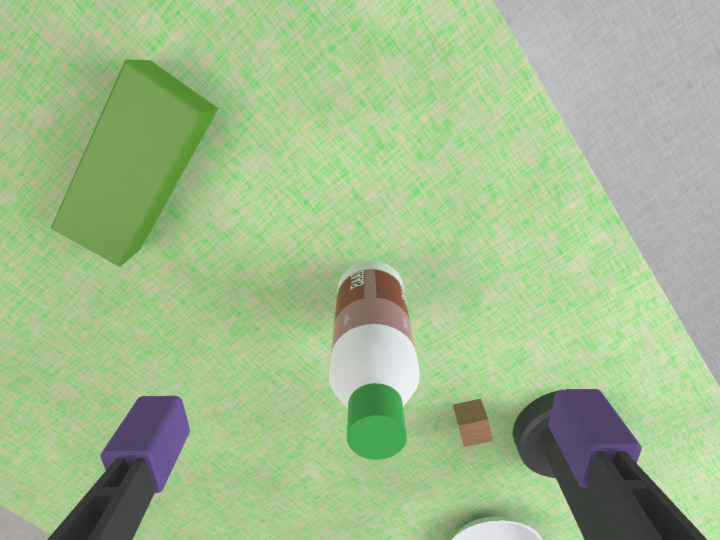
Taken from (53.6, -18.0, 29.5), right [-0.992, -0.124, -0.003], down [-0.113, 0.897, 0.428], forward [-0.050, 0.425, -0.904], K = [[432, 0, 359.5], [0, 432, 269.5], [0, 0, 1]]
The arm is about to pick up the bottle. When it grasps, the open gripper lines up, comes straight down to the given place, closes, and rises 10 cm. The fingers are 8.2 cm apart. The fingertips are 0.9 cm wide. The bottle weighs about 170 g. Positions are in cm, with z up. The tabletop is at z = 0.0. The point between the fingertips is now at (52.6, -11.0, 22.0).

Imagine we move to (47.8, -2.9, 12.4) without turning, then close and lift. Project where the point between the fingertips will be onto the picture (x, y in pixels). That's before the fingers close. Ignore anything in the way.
(437, 403)

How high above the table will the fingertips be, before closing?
12.4 cm

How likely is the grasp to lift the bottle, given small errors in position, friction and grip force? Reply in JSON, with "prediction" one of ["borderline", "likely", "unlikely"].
{"prediction": "unlikely"}

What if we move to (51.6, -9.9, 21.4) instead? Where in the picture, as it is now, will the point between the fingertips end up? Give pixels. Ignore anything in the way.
(402, 430)

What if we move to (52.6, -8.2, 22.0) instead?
(353, 494)
